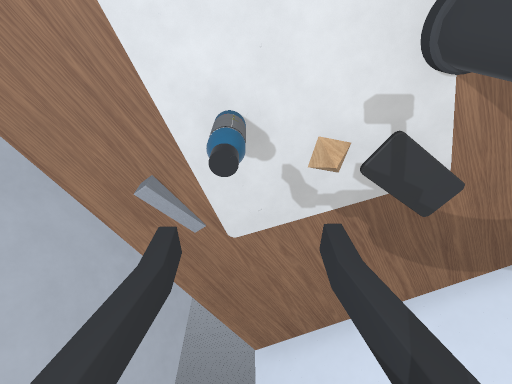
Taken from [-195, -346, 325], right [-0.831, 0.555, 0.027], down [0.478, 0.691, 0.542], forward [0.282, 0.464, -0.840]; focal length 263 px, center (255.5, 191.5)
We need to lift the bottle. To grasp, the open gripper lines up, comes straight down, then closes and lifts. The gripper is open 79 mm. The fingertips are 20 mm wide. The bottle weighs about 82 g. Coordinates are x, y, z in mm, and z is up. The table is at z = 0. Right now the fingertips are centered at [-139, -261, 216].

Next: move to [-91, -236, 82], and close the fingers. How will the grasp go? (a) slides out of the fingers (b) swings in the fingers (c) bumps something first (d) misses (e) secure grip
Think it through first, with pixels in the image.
Open fingertips: [189, 186] and [262, 185]
Their height above the table: 82 mm
Way in: clear.
Between the pads: nothing. They close 12 mm to the side of it.
Answer: d
